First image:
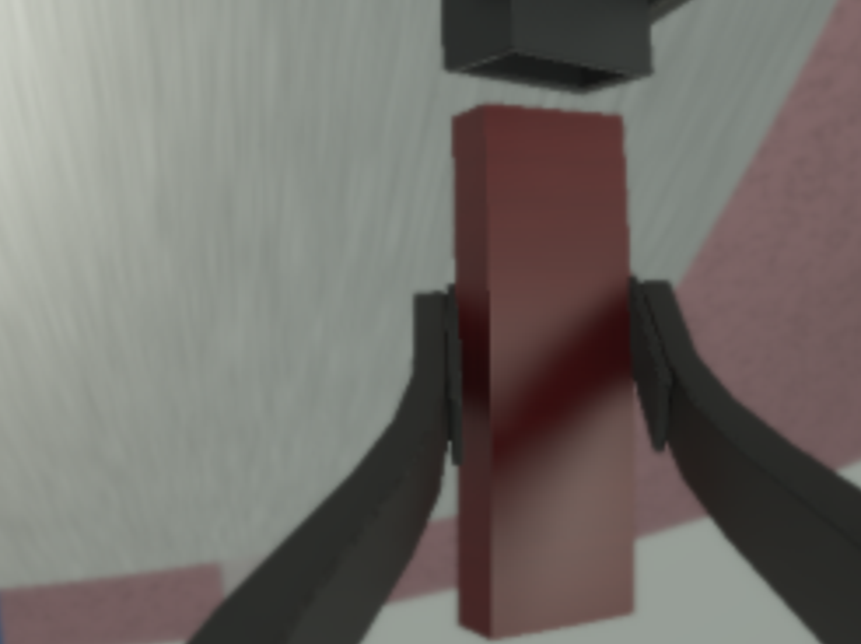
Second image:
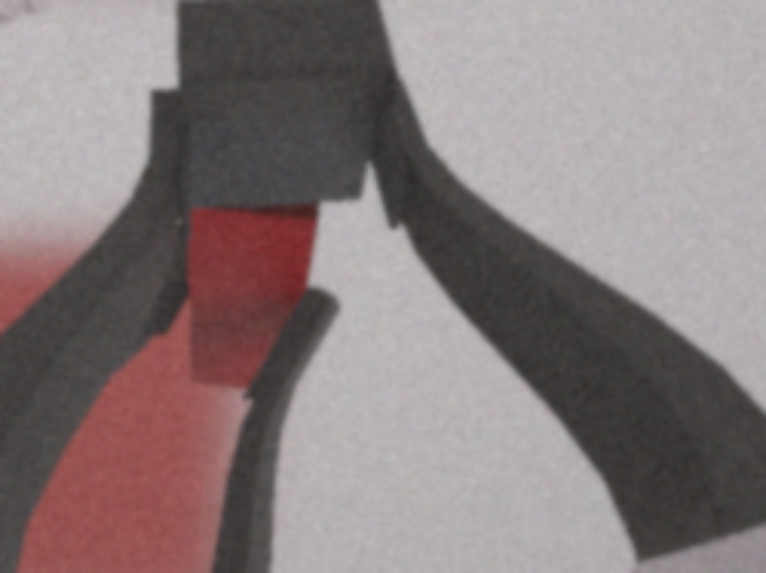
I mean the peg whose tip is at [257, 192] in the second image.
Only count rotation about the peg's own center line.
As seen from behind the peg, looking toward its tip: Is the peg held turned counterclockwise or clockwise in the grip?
clockwise
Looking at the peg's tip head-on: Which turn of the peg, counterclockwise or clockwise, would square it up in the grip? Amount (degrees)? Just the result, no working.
clockwise, 27°
